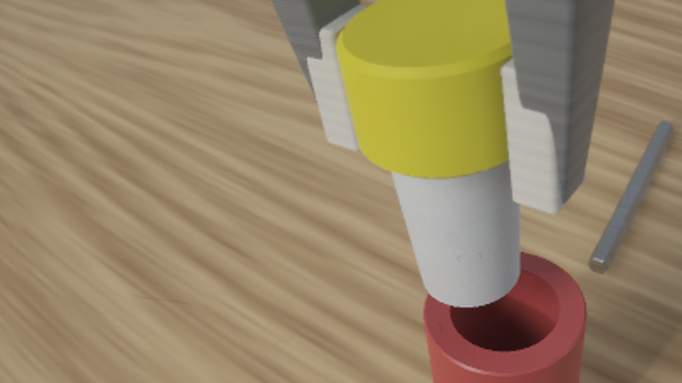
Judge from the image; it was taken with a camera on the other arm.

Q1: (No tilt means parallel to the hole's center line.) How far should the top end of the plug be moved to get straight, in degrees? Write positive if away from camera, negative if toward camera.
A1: -2°
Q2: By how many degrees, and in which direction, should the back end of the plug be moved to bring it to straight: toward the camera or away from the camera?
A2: 2°, toward the camera
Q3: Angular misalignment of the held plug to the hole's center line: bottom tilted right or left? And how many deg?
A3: 3° right
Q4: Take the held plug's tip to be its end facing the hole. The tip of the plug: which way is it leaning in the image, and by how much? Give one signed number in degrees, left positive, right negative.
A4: -3°
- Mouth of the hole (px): [504, 307]
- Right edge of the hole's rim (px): [559, 305]
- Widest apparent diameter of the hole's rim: 110 px
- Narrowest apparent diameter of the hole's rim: 84 px
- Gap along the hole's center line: 9.7 mm
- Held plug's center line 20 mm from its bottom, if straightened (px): [464, 177]
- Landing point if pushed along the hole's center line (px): [473, 308]
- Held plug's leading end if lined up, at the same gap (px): [504, 269]
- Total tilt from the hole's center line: 4°
